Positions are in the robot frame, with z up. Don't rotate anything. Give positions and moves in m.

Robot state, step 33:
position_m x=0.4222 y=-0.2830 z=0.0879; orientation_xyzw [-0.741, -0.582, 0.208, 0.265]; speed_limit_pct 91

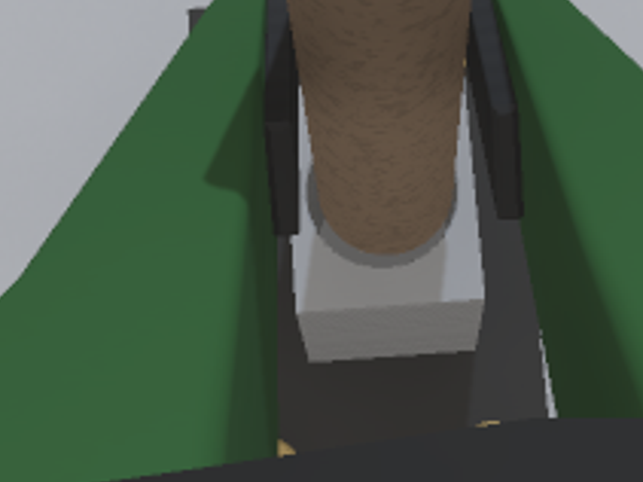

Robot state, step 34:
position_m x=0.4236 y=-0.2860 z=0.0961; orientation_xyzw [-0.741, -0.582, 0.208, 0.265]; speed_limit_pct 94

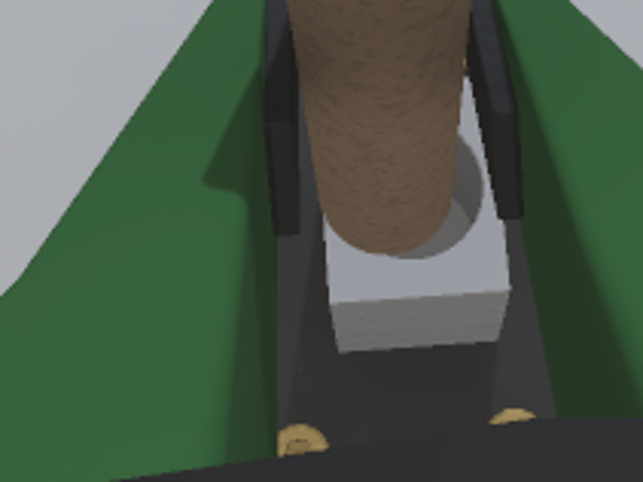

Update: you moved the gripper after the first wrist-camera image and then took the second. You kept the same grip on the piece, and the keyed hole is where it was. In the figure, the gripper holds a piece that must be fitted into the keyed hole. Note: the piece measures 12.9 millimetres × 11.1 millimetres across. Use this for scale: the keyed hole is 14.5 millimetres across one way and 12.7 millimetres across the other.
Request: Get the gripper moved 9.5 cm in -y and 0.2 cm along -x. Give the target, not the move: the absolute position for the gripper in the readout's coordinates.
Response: x=0.4216 y=-0.3810 z=0.0961
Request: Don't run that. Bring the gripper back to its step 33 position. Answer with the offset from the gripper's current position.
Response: x=-0.0014 y=0.0030 z=-0.0082
